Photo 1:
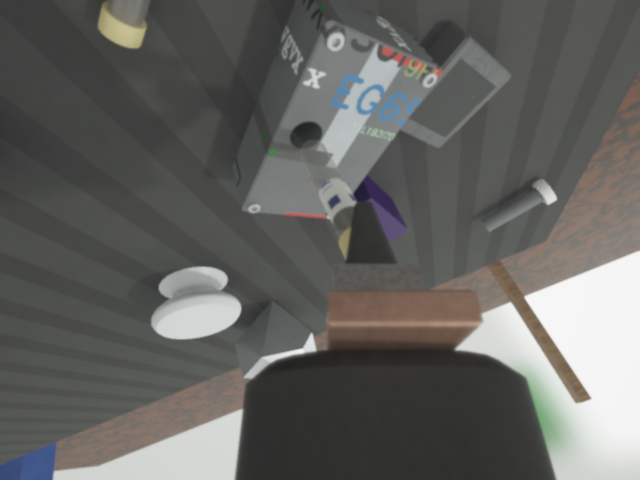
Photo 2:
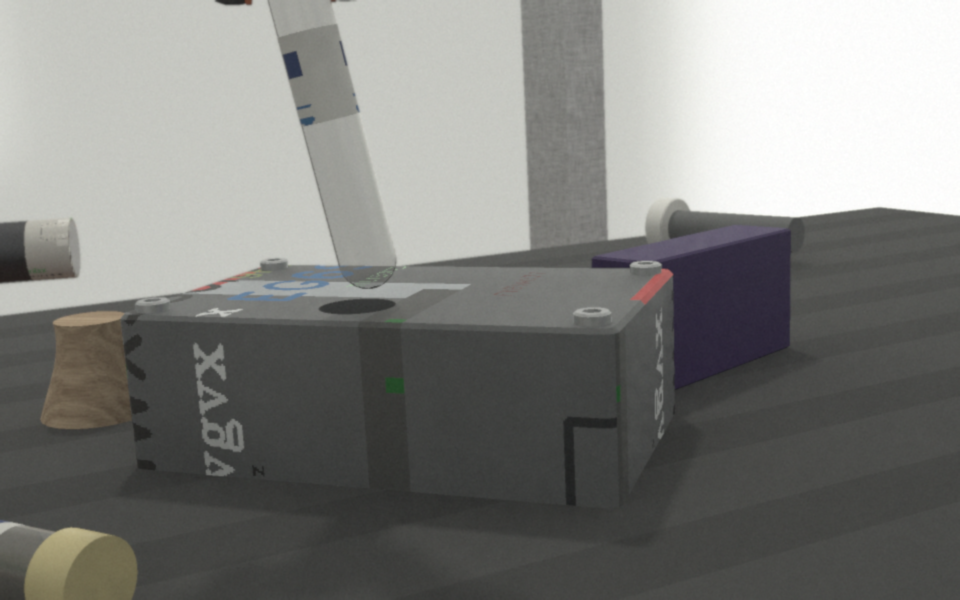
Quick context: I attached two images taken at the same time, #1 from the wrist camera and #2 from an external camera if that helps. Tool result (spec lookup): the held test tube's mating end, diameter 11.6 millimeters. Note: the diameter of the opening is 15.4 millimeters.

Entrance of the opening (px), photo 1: (306, 135)
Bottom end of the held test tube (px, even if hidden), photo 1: (309, 146)
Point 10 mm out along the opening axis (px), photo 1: (312, 150)
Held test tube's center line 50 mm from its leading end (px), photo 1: (346, 216)
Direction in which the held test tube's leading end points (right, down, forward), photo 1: [-0.30, -0.68, 0.67]
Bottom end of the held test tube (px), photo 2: (374, 287)
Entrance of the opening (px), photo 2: (357, 306)
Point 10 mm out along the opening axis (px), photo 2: (353, 256)
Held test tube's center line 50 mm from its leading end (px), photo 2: (308, 36)
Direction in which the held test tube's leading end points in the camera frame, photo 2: [0.23, 0.95, 0.21]
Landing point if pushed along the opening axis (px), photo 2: (375, 304)
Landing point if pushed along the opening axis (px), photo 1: (307, 141)
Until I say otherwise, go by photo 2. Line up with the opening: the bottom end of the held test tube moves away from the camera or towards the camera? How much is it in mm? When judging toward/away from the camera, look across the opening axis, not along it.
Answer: Towards, 0.7 mm
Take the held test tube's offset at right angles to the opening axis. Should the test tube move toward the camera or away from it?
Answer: toward
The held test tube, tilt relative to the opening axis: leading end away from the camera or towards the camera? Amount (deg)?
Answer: 0.0 deg
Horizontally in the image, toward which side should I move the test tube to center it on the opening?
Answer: The left.
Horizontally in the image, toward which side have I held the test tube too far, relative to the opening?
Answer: The right.
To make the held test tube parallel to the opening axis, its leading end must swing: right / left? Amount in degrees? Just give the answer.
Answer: Left, 10.7 deg
